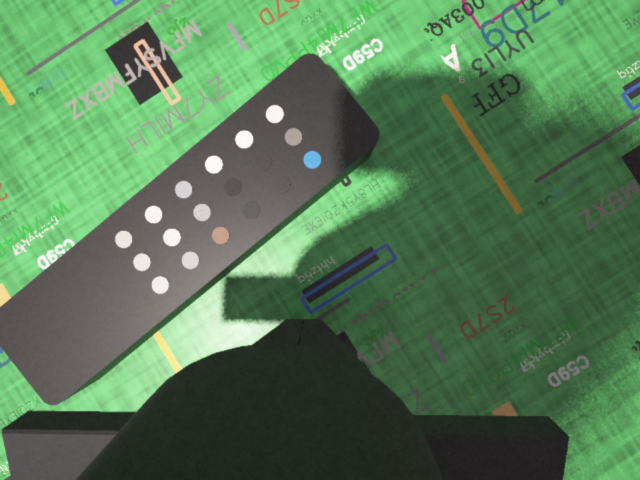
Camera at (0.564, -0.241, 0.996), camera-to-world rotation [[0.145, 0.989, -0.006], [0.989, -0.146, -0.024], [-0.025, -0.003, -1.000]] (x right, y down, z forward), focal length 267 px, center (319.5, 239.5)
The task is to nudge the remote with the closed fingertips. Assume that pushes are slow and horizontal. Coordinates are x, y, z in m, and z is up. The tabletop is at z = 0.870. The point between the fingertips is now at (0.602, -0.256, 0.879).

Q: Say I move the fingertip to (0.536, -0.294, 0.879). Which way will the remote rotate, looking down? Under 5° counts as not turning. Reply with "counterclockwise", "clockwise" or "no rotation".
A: counterclockwise

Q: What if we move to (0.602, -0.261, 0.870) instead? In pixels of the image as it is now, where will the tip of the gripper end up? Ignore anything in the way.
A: (295, 325)
